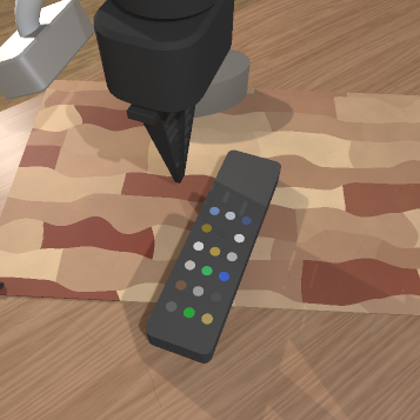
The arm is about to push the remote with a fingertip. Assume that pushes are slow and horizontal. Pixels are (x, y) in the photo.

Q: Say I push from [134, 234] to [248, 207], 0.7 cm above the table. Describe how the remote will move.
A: It slides, and turns clockwise by about 20° (seen from above).
